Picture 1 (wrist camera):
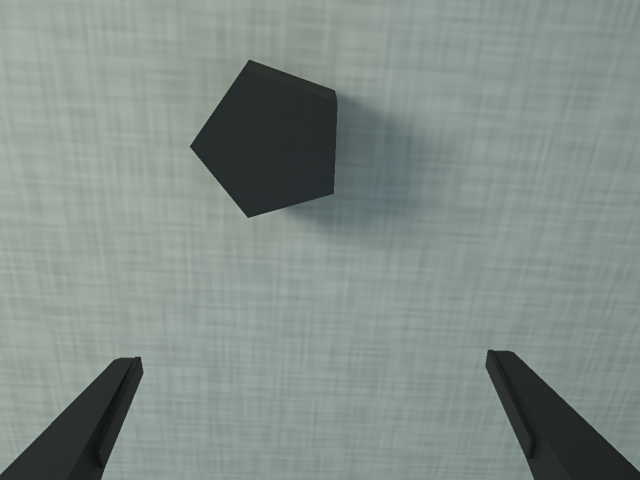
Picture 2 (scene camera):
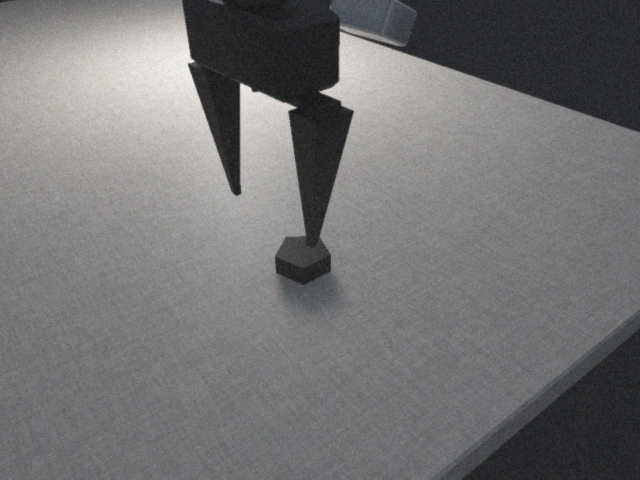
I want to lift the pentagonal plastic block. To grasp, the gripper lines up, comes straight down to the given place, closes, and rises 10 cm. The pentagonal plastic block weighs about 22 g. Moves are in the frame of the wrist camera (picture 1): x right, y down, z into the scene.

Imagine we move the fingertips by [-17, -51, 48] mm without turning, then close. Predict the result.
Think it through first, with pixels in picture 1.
Open fingertips: [138, 176] and [391, 172]
Their height above the table: 6 mm
Way in: clear.
The fingers overlap it by 12 mm from their tips.
Width at the pads: 34 mm
Once gripped, the pads press on it about 20° from head-on.
Weight: about 22 g
Center of mass: [272, 140], 13 mm horizontally from the middle of where it's gripped
The pads can hold that.
Answer: It's held firmly, and lifts cleanly.

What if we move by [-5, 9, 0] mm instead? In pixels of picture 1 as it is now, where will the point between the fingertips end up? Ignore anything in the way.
[294, 396]

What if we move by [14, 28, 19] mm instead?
[364, 446]

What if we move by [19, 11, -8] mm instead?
[397, 416]

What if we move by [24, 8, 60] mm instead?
[383, 347]
